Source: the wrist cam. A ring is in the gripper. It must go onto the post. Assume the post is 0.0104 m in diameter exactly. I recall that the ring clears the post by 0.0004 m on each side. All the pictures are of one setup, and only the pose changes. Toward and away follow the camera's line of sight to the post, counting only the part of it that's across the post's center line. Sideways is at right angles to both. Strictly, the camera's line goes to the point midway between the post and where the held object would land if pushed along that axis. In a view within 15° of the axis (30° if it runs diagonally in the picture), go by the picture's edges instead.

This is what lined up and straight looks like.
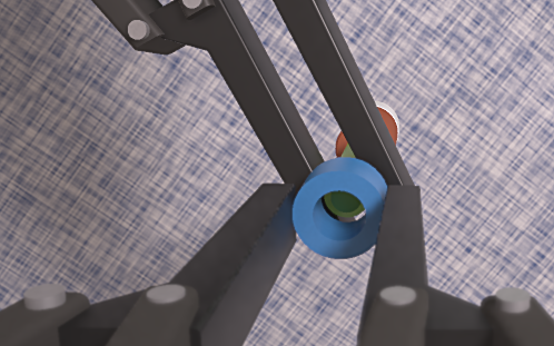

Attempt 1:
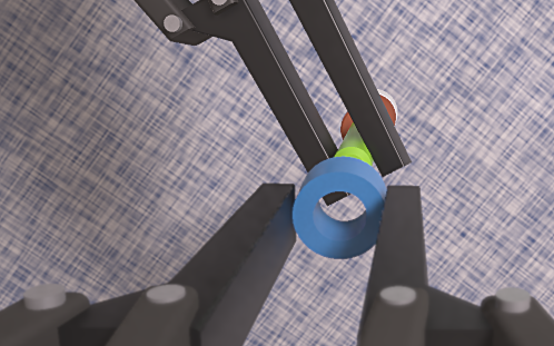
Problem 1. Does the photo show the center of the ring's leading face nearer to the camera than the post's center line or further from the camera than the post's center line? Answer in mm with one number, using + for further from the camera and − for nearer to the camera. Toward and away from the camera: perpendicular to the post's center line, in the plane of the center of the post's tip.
-1.1

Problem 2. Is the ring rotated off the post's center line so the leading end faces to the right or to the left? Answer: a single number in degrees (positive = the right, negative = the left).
-3
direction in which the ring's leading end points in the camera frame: [-0.10, -0.28, 0.96]

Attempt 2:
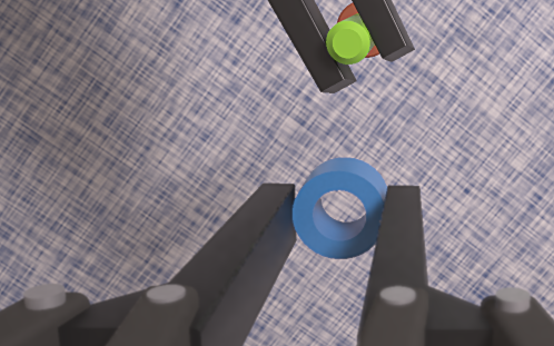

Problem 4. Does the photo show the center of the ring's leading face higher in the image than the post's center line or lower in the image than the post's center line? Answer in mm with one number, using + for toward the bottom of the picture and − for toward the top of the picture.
33.3

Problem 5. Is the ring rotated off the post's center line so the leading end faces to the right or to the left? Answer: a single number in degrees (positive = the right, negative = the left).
0
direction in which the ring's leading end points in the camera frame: [-0.05, -0.25, 0.97]

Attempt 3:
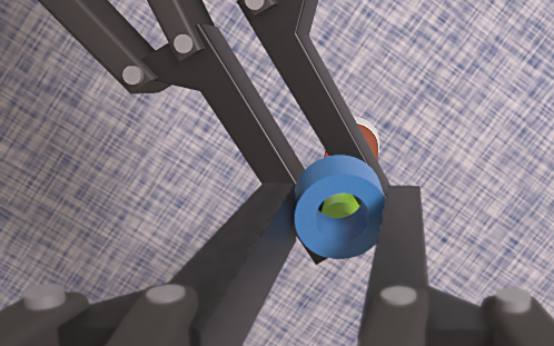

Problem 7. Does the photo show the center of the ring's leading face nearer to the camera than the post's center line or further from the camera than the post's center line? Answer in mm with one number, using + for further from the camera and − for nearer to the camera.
-11.2

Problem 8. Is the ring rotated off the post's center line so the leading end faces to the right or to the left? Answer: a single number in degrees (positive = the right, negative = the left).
-8
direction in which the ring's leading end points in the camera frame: [-0.24, -0.34, 0.91]
